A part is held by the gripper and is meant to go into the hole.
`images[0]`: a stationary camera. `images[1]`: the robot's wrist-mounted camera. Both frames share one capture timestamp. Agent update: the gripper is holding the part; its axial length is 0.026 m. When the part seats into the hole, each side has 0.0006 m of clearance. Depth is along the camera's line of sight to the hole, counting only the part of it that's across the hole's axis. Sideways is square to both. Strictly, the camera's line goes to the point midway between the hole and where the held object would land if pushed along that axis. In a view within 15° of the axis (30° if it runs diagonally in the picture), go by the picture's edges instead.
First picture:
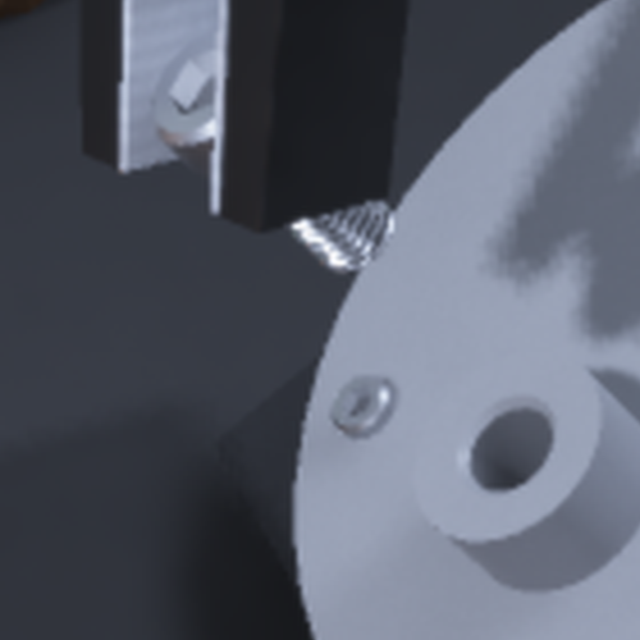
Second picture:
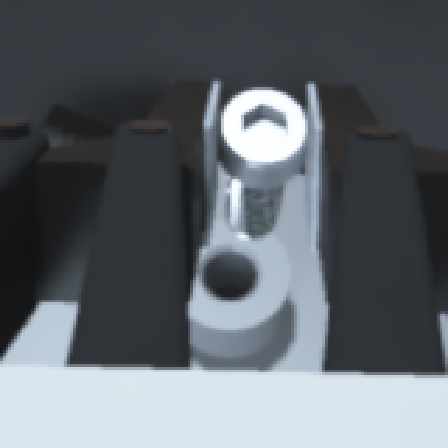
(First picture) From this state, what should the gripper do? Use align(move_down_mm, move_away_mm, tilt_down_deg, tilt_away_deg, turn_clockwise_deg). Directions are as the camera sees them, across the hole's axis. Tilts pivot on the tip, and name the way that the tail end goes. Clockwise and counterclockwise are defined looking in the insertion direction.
align(4.7, -4.3, 1, -3, 0)
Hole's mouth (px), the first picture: (506, 445)
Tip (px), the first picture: (359, 238)
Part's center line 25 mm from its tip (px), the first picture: (209, 88)
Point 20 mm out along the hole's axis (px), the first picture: (399, 346)
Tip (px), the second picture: (251, 217)
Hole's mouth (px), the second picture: (230, 272)
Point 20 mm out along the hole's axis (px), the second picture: (231, 214)
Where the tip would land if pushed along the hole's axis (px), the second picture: (247, 304)
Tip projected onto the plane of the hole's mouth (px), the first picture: (516, 387)
